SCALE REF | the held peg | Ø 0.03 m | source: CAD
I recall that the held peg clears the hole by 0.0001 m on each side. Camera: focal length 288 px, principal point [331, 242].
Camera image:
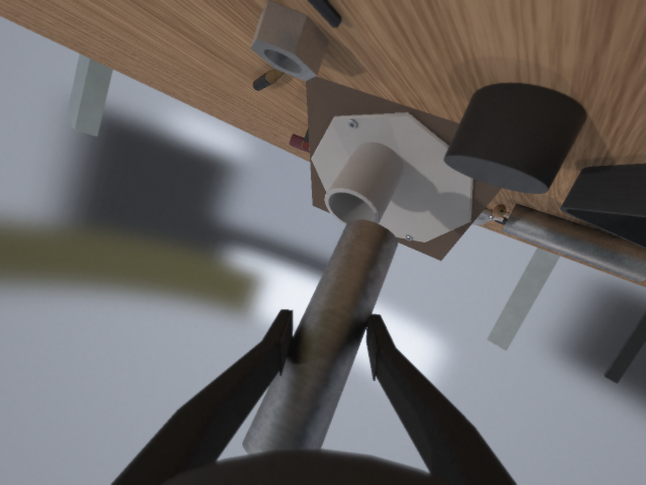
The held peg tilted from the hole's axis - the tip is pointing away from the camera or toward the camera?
Toward

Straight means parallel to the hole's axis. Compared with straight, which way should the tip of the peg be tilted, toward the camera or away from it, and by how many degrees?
Away from the camera, 4°

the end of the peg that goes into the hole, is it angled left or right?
left

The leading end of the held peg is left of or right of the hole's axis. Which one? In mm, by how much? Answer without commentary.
16.8 mm right

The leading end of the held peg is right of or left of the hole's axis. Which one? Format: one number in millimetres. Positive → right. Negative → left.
16.8
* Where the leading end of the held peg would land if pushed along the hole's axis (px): [380, 218]

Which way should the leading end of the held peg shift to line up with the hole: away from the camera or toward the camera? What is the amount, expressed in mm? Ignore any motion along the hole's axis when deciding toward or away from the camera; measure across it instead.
7.4 mm away

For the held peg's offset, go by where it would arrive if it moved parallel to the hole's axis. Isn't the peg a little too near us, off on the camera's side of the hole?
Yes
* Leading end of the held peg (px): [371, 235]
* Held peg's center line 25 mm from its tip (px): [354, 276]
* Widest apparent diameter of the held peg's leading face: 55 px
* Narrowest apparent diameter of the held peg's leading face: 25 px
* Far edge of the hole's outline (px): [345, 223]
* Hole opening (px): [351, 211]
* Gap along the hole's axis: 13.0 mm
